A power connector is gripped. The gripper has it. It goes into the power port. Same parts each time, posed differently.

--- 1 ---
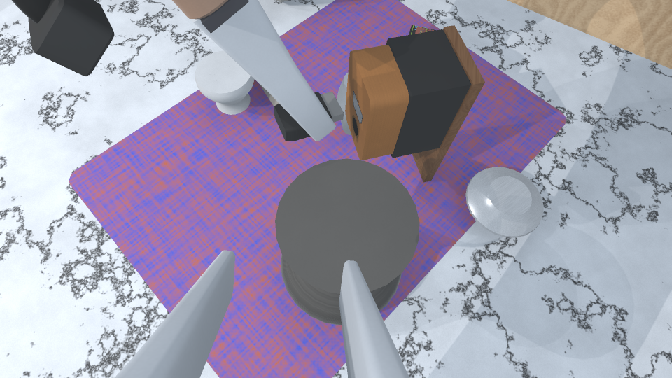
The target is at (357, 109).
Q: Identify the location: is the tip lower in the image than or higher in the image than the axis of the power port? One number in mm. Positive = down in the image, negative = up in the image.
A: -3.8
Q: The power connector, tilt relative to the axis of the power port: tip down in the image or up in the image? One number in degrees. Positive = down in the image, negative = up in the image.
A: -4
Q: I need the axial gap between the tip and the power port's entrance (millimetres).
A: 14.1 mm

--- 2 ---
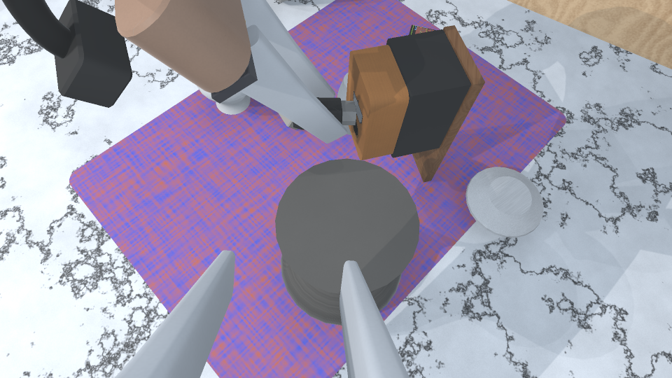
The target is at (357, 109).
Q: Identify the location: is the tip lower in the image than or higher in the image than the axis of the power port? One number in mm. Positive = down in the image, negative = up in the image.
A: 2.9
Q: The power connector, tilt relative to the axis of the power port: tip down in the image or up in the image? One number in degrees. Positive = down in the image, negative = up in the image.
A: 11
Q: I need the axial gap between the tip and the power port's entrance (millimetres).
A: 3.0 mm

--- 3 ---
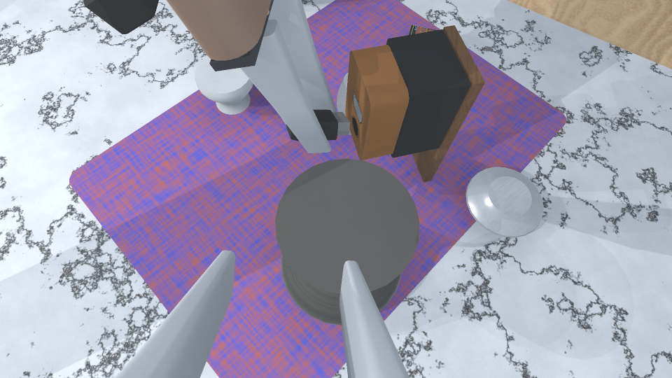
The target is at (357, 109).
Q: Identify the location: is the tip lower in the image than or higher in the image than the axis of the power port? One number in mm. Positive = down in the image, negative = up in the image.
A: 9.2
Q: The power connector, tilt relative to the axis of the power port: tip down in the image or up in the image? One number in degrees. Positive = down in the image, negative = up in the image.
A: 9
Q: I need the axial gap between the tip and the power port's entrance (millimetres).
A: 7.5 mm

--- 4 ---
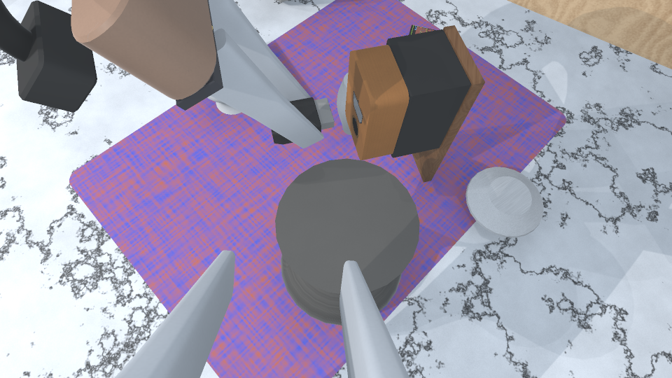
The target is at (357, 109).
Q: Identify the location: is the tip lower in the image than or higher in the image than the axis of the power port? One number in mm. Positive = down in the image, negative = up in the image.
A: 0.0
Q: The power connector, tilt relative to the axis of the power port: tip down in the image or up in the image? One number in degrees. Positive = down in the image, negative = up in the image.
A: 0
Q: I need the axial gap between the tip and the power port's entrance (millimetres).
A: 20.1 mm

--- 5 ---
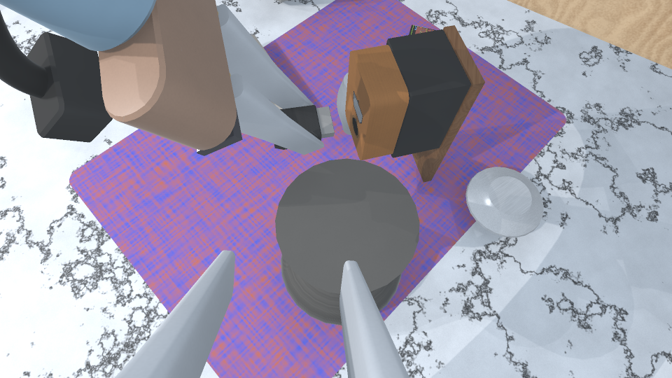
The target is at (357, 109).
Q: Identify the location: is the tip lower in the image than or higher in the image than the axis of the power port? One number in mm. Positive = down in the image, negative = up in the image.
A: 6.1
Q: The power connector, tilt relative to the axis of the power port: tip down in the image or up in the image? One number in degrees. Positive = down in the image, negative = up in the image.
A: 3
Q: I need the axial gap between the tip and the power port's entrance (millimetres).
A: 19.7 mm

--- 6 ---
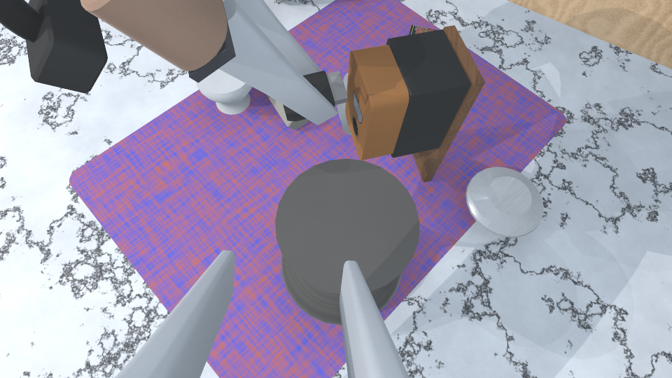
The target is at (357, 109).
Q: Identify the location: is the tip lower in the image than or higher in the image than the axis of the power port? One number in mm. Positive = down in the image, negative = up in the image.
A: -16.4
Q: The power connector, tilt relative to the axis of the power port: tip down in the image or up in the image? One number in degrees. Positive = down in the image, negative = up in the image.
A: -3
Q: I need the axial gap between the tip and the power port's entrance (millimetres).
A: 8.5 mm

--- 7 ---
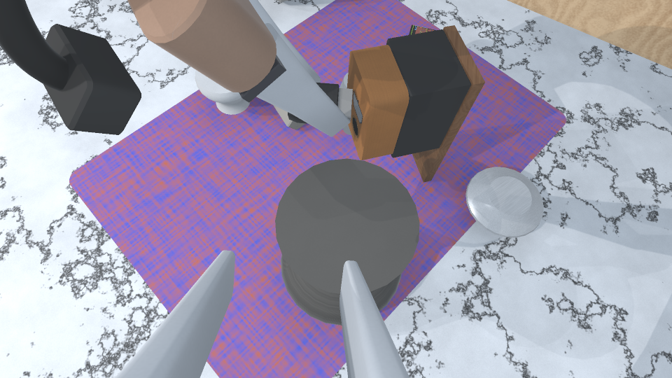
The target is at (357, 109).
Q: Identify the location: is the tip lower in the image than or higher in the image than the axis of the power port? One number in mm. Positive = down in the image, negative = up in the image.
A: -2.7
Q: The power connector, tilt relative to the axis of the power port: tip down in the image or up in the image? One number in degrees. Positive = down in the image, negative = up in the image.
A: 15
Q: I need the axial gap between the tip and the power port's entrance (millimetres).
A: 5.1 mm

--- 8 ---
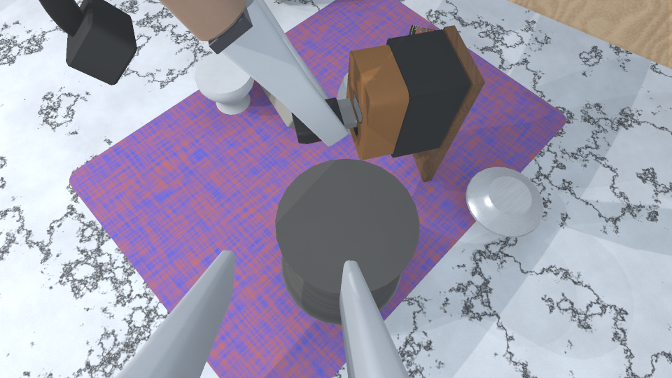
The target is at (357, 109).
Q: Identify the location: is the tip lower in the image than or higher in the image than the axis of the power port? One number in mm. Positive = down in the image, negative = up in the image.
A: 2.9
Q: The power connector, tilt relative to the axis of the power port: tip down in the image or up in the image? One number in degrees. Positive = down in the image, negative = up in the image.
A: -1
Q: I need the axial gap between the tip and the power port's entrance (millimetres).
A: 2.9 mm
